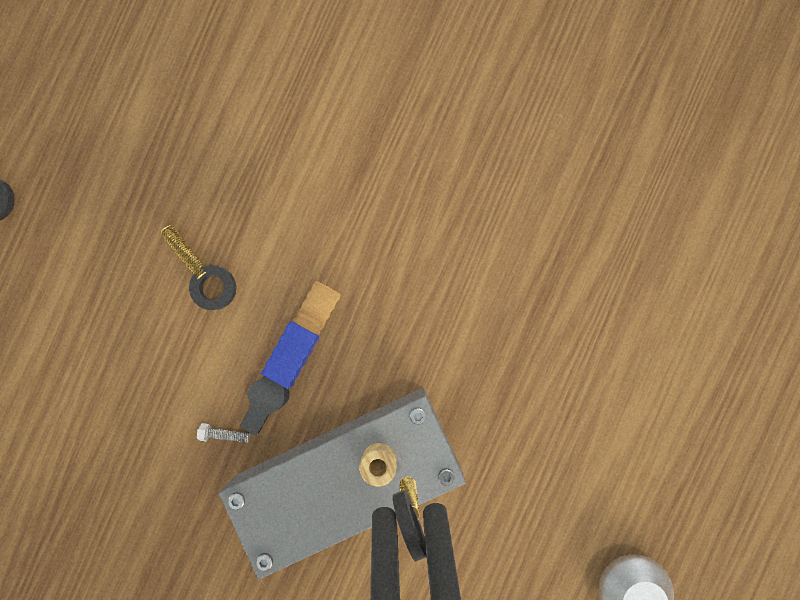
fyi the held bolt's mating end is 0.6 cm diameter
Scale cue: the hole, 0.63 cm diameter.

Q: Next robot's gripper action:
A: Shift the held bolt 10.9 mm to the left and 3.3 mm toward the viewer. Then push it straight in.
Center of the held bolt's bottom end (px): [407, 484]
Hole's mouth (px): [377, 468]
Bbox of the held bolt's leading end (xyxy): [399, 476, 416, 493]
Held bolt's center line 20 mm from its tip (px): [409, 508]
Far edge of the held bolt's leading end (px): [406, 493]
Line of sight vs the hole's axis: 19°
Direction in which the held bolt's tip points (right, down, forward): [-0.01, 0.01, 1.00]
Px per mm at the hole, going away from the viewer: 2.8
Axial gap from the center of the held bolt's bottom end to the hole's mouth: 4.0 mm
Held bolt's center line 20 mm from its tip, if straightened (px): [407, 508]
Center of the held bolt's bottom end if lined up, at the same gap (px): [377, 472]
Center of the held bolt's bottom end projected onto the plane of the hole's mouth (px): [407, 480]
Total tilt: 1°
